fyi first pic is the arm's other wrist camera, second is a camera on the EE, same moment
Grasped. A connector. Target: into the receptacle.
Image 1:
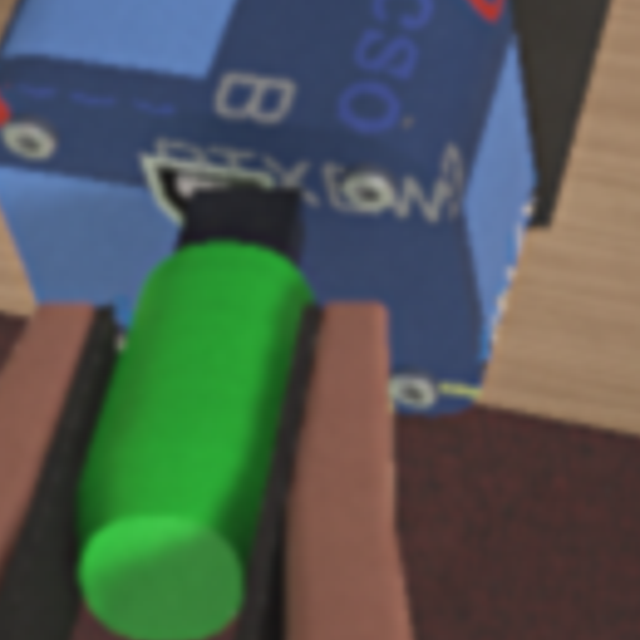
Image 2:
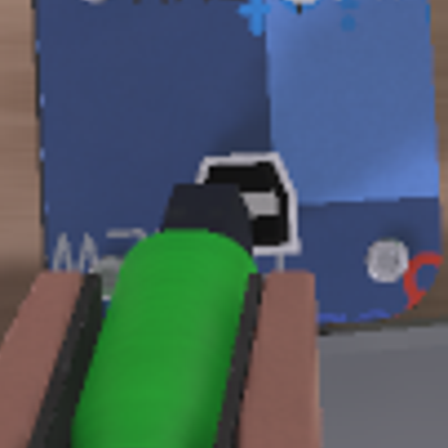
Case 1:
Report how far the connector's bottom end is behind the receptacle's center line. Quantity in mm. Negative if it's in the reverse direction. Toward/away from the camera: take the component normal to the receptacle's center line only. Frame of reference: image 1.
-2
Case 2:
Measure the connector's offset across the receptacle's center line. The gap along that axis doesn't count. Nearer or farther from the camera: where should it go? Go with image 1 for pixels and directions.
farther
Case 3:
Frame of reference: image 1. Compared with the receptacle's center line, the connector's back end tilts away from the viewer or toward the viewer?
Toward
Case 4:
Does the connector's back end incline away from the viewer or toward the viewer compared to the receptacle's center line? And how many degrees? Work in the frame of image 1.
Toward, 30°
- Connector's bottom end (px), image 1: (250, 229)
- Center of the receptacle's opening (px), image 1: (216, 201)
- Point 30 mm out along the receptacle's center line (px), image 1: (84, 563)
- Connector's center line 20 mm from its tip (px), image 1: (213, 376)
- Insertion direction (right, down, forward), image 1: [0.24, -0.75, 0.62]
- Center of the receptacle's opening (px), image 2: (243, 205)
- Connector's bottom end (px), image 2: (207, 217)
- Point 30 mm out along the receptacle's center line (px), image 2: (277, 213)
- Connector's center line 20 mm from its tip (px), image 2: (178, 335)
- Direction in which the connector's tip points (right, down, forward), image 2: [0.04, -0.38, 0.92]
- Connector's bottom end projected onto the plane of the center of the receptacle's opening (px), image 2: (205, 216)
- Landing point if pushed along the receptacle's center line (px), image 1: (260, 201)
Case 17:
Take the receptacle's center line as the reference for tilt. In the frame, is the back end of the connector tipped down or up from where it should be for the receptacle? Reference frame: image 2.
down
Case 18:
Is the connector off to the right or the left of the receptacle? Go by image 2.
It's off to the left.
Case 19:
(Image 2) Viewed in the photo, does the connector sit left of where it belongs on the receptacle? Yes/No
Yes
